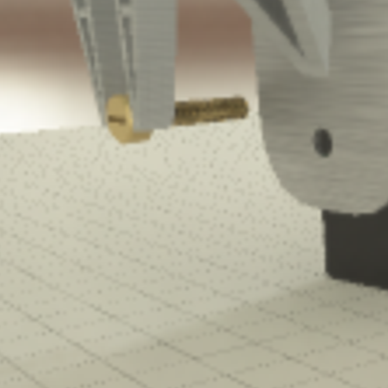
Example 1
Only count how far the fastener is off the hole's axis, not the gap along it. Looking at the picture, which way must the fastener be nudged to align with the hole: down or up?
Down

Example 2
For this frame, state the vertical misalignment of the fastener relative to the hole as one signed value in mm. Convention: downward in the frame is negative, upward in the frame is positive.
+10.4 mm

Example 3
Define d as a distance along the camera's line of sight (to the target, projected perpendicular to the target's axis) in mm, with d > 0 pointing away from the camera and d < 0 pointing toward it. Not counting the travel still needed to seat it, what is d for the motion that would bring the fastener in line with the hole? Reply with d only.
-28.9

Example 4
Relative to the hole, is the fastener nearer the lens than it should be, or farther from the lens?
Farther
